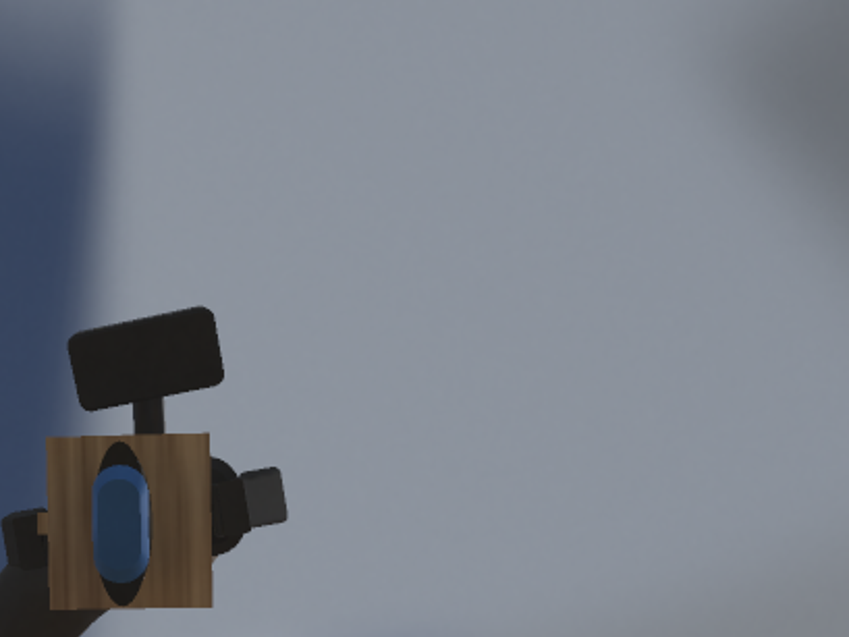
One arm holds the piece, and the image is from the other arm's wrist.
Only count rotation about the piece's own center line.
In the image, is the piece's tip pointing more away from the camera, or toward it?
Toward
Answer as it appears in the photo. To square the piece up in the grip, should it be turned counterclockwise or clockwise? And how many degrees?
9 degrees counterclockwise
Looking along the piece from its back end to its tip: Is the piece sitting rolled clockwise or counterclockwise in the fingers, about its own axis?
Counterclockwise
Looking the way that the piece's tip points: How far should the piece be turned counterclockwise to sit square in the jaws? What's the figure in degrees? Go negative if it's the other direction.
-9
